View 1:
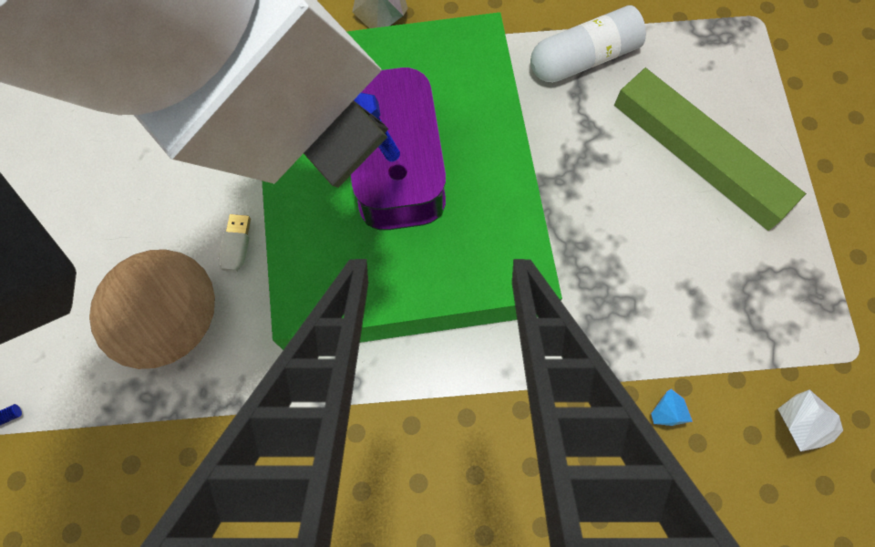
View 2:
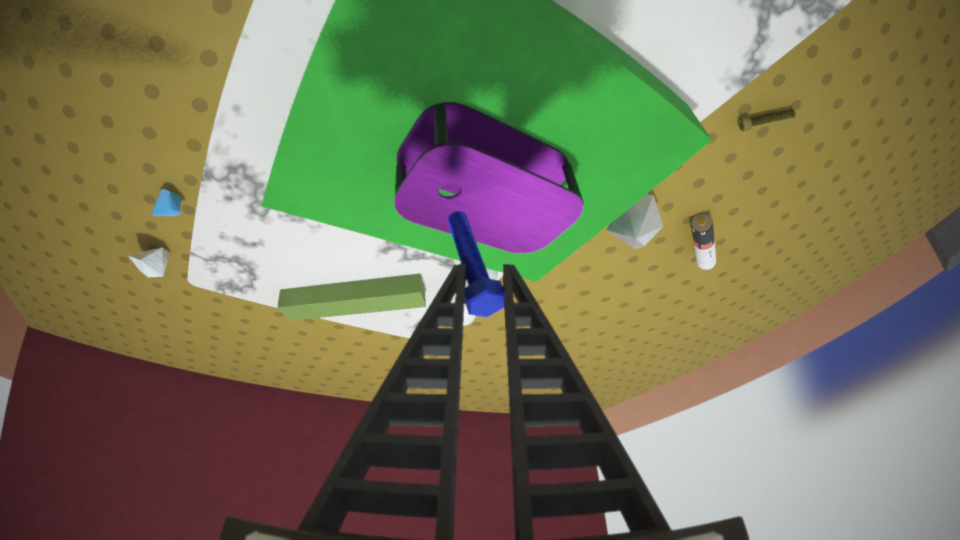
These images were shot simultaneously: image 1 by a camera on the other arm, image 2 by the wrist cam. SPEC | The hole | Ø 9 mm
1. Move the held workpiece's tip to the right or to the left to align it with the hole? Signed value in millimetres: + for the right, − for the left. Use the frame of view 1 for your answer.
1.2
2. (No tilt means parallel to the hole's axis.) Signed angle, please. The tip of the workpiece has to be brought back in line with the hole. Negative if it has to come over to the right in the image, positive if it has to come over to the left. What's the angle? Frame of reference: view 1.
13°
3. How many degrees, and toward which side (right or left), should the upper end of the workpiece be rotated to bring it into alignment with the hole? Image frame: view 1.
13° to the right
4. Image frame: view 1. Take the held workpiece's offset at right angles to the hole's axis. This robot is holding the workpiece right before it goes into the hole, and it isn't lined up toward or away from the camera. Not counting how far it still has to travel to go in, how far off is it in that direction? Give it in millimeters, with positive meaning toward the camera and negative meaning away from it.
-1.8 mm
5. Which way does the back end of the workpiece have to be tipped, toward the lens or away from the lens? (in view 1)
Toward the lens
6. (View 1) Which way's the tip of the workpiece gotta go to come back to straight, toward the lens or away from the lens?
Away
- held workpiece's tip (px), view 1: (392, 155)
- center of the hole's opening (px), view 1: (397, 171)
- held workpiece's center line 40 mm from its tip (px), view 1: (365, 111)
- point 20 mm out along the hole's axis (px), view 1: (395, 152)
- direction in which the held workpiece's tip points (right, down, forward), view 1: [0.24, 0.32, 0.92]
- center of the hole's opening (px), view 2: (449, 192)
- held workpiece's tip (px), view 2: (456, 218)
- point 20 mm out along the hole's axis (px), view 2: (452, 229)
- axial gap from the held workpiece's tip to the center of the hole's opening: 14.7 mm
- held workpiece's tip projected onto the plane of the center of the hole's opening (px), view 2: (454, 191)
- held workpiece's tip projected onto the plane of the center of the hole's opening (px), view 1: (395, 169)
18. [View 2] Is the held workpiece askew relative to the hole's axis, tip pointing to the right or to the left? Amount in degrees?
left, 9°
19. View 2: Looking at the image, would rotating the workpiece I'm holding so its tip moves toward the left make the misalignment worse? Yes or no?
Yes
